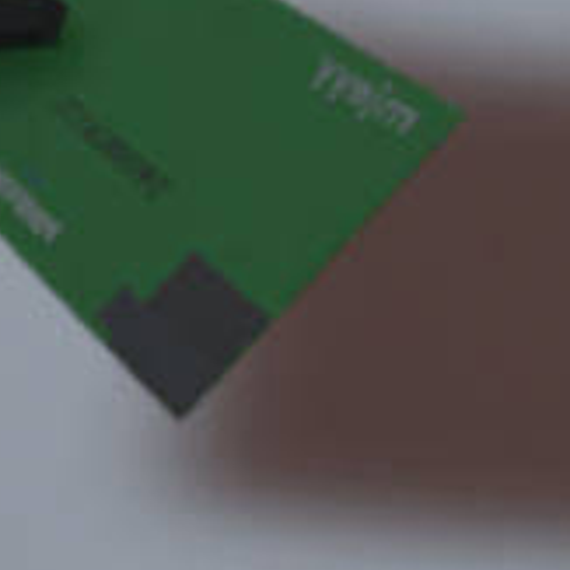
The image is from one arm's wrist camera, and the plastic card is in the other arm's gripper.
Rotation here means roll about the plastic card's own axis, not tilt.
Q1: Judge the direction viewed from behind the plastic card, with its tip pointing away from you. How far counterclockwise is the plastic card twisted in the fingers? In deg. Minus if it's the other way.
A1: +10
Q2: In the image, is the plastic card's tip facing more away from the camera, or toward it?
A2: Toward
